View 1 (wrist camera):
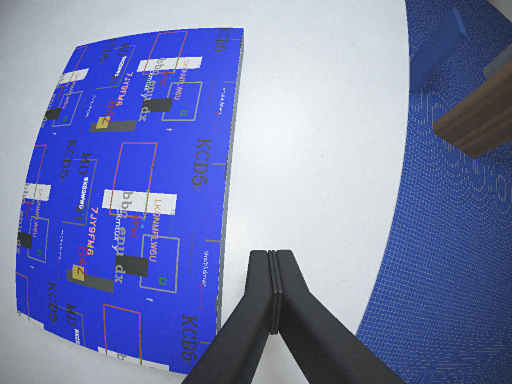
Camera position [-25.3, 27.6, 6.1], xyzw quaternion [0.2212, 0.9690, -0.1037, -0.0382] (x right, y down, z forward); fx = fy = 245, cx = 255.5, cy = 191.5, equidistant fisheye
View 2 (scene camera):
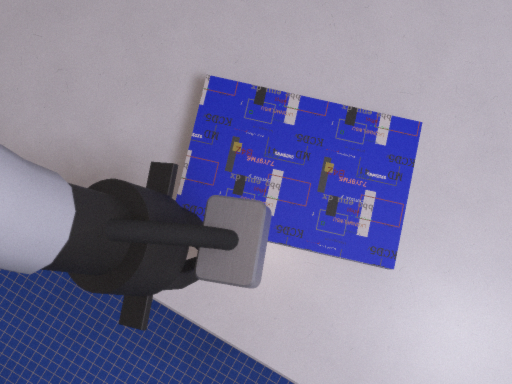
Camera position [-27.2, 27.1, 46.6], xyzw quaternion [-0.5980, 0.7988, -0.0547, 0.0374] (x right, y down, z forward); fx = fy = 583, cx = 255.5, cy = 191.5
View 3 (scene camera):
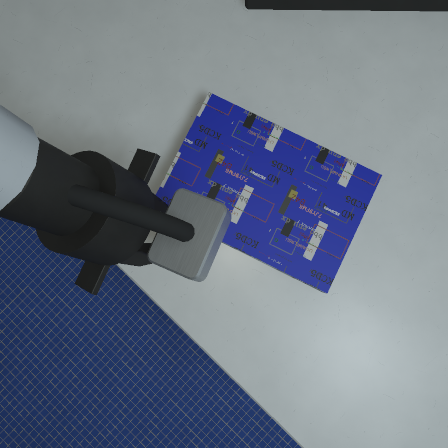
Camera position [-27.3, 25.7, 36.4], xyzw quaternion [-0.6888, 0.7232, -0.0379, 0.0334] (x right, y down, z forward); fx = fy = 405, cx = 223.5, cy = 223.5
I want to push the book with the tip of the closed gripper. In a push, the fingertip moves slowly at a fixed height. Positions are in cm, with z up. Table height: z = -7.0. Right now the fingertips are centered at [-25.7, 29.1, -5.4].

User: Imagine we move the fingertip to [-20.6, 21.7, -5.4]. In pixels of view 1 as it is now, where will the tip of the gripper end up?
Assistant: [122, 180]

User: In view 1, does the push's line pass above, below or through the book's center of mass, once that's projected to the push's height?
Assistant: Through it

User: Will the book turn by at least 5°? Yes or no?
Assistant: No

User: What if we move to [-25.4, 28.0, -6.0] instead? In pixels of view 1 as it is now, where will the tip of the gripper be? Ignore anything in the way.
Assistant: [254, 252]

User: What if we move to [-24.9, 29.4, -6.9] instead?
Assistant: [257, 280]
